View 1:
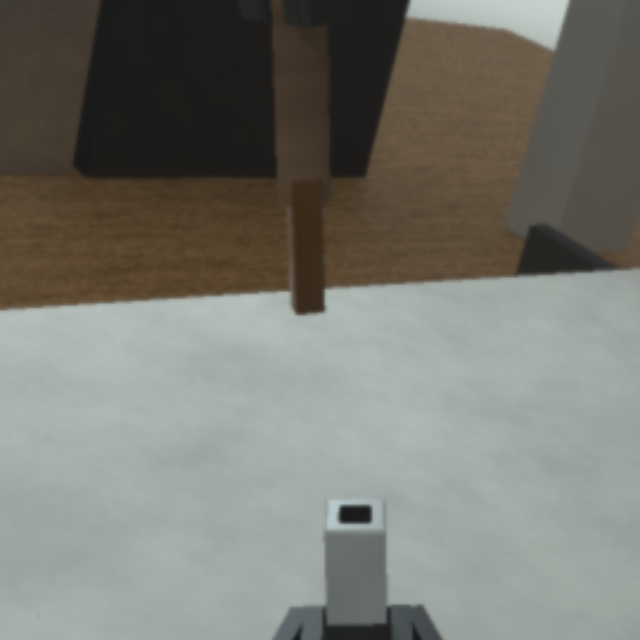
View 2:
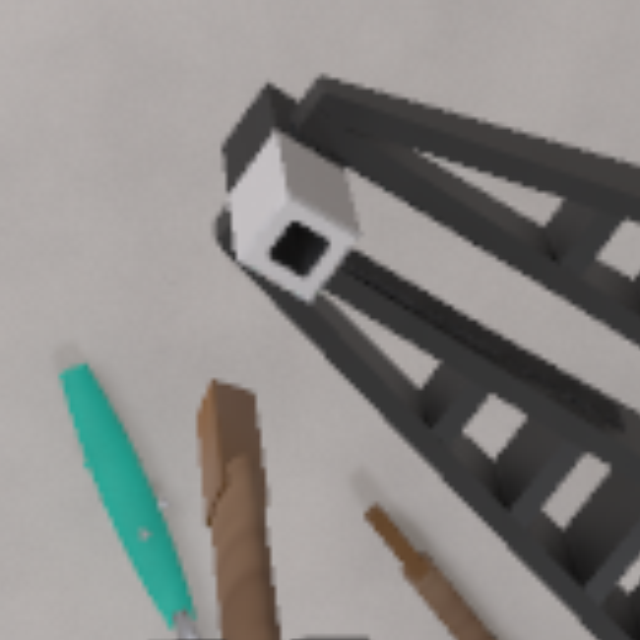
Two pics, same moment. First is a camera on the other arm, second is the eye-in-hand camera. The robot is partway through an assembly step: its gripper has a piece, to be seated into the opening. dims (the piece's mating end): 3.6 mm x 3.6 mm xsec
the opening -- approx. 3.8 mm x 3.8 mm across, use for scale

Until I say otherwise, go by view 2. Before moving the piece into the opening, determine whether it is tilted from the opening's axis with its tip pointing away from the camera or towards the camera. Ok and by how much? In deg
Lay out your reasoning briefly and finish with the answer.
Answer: If it were straight, the piece would be seen about 28° from end-on
It's seen about 28° from end-on
Its back end leans 28 - 28 = 0°
Answer: 0°

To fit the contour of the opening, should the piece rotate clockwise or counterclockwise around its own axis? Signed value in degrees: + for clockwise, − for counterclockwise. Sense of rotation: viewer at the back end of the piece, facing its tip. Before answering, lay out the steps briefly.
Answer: Across its tip, its midline runs from [203, 397] to [248, 411]
Matched to the opening, that would run from [205, 393] to [245, 415]
So it's rolled about 14° counterclockwise
Answer: +14

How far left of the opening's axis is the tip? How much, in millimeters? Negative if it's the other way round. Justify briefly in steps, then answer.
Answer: Tip at [225, 404], opening at [299, 249]
Gap along the axis ≈ 25.0 mm
Pushed straight in, it lands at [210, 265]
Its miss has a component of 89.7 px left
Scale that way ≈ 12.03 px/mm
Offset = 89.7 / 12.03 = 7.5 mm
Answer: +7.5
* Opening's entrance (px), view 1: [355, 514]
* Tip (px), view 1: [307, 308]
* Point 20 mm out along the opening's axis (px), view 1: [353, 367]
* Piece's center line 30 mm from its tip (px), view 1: [300, 54]
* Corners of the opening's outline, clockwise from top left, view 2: [293, 220], [330, 242], [305, 278], [267, 255]
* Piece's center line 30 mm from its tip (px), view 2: [248, 620]
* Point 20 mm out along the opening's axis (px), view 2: [318, 356]
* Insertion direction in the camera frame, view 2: [-0.06, -0.33, 0.94]
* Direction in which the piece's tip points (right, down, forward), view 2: [-0.06, -0.33, 0.94]
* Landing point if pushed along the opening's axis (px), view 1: [313, 491]
